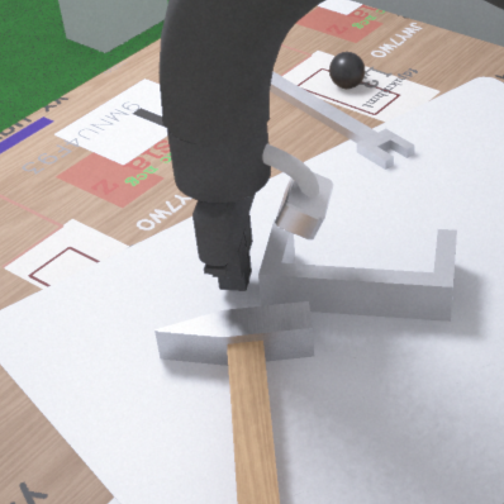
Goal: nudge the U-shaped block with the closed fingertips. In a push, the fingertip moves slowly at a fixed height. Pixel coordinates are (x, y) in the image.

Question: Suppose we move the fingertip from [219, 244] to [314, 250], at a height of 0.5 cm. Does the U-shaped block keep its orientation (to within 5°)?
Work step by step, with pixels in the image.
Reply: In the image, it goes mostly right.
The center of mass is at [358, 279]. Projected to the push's height, it's at [358, 291].
The push's line passes above the center of mass.
Pushing right, above the center of mass, turns it clockwise.
Answer: No.
